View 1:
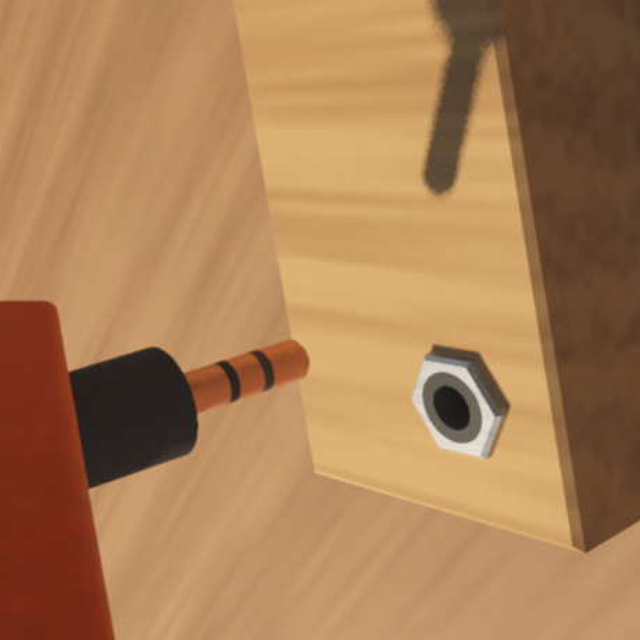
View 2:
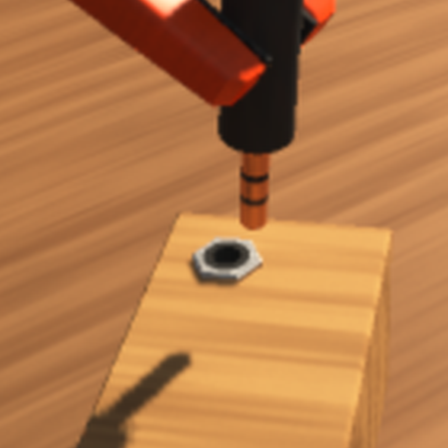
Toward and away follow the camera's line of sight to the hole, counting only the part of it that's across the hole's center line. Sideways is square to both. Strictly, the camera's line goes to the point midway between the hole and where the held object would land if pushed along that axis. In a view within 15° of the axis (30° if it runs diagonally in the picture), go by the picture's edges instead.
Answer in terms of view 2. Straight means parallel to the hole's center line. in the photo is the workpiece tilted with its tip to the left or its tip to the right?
left
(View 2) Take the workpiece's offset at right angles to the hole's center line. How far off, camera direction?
8.4 mm too close to the camera.
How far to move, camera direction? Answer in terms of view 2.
8.4 mm away from the camera.
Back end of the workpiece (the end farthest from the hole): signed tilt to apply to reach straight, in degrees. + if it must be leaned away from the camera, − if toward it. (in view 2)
3°
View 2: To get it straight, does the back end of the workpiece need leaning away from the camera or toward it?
Away from the camera
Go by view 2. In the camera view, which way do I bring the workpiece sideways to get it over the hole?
To the left
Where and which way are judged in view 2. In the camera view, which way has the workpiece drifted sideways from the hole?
To the right
